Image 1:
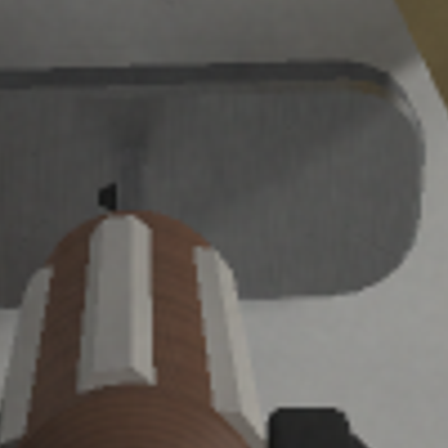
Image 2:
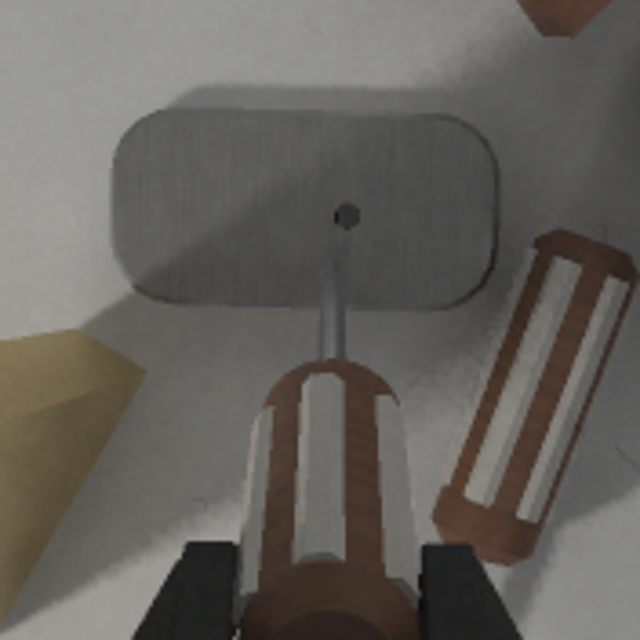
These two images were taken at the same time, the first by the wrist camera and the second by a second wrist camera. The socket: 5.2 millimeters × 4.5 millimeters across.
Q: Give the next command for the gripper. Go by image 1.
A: Swing the gripped screwdriver's back end 2° to the right and 21° further from the camera, pivoting on its tip. Shift the gripped screwdriver 3 mm to the left and 6 mm further from the camera. Then slide it straight in.
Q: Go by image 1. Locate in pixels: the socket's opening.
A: [115, 197]
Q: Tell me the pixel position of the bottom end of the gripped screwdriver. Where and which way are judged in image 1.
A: [133, 160]
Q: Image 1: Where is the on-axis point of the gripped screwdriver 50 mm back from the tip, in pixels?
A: [133, 253]
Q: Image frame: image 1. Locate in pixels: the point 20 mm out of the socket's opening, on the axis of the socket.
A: [126, 282]
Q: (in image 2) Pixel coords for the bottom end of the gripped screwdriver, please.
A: [333, 251]
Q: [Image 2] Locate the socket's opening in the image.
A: [347, 216]
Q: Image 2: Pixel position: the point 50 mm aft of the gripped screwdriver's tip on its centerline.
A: [332, 362]
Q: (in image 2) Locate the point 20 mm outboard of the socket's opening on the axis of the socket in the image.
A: [338, 212]
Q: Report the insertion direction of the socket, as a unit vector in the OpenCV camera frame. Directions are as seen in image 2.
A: [0.06, -0.09, 0.99]
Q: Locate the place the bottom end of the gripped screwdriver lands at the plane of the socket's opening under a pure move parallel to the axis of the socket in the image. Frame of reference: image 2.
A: [333, 251]
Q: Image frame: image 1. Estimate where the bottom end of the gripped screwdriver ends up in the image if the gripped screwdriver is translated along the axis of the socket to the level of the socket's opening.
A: [133, 156]
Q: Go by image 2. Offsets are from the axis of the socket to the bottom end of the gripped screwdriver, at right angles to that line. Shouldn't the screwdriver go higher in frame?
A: Yes
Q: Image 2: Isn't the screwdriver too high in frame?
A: No
